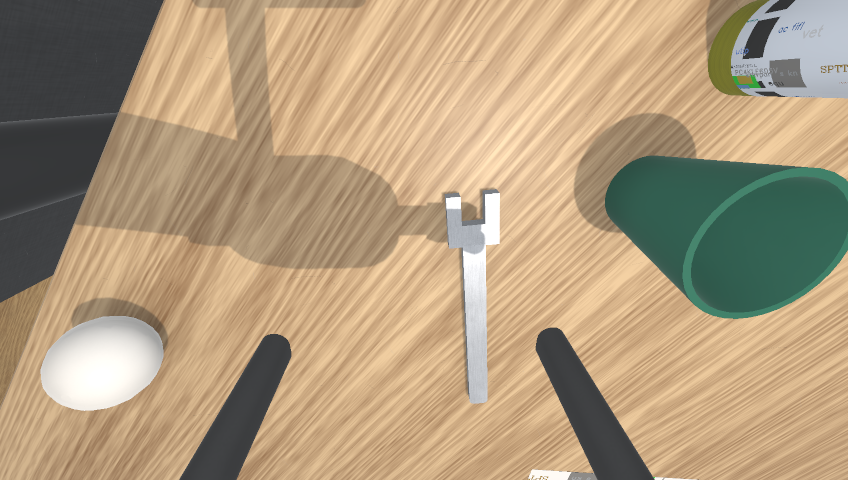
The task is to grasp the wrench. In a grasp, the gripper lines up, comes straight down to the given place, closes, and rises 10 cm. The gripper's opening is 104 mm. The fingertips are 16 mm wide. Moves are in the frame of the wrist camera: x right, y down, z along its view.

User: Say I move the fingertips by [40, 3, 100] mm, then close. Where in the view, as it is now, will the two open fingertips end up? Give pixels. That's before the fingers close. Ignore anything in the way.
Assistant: [401, 307] and [544, 304]

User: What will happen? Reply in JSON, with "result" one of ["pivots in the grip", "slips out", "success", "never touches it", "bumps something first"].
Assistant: {"result": "success"}

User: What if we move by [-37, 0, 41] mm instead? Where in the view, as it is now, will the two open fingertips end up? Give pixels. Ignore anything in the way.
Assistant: [253, 322] and [443, 318]

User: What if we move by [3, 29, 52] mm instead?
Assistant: [333, 367] and [511, 362]

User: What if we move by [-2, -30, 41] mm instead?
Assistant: [317, 266] and [506, 263]

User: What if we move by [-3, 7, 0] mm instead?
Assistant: [283, 362] and [527, 356]
